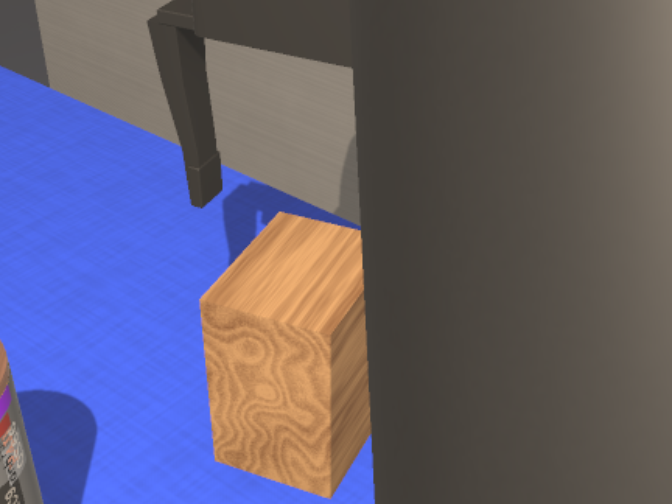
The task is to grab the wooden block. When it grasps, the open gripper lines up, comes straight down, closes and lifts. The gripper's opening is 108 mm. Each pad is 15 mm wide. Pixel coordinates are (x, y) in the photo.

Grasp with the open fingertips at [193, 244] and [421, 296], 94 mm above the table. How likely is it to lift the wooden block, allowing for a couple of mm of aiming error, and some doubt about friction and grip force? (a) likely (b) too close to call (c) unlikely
b
